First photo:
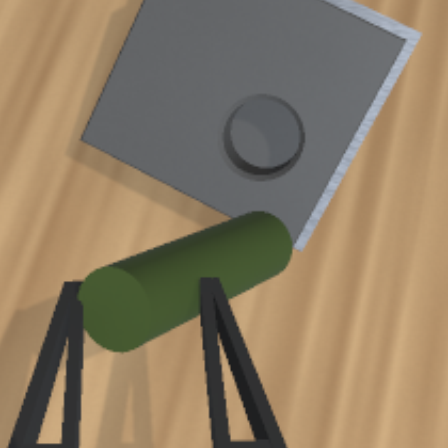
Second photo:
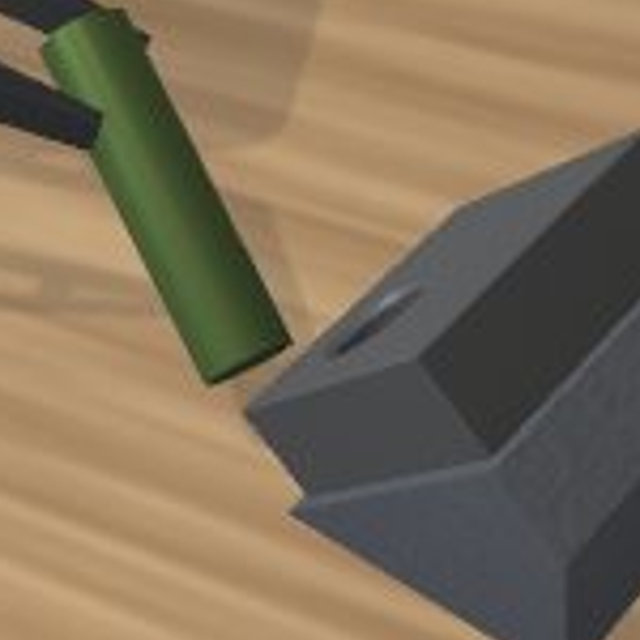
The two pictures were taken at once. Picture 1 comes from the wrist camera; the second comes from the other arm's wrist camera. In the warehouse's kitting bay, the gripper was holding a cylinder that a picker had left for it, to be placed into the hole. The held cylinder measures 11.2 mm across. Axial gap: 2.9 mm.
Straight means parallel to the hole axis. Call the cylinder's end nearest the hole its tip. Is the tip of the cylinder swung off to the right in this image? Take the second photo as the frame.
No.
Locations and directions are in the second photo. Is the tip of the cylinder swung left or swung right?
It's swung left.
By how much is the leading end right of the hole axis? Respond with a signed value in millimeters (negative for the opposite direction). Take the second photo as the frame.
-14.2
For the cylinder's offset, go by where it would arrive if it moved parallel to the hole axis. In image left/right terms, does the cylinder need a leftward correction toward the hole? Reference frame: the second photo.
No
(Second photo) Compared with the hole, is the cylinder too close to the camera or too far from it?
Too far
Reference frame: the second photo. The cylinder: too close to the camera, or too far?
Too far
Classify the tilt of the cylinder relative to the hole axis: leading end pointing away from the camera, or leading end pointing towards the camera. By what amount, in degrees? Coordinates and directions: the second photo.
Towards, 17 degrees
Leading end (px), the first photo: (260, 244)
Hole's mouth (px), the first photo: (260, 138)
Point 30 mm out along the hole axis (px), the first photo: (239, 159)
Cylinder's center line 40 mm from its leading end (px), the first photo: (127, 303)
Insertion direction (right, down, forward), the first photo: [0.24, -0.21, 0.95]
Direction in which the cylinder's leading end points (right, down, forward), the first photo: [0.56, -0.20, 0.81]
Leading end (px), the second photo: (249, 364)
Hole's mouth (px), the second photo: (376, 317)
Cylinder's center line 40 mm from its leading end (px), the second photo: (95, 58)
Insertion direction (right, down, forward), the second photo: [0.59, 0.79, 0.16]
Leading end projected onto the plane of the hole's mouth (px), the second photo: (265, 384)
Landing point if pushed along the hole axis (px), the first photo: (261, 241)
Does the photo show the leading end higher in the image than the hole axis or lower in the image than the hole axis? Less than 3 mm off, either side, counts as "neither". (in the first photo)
Lower
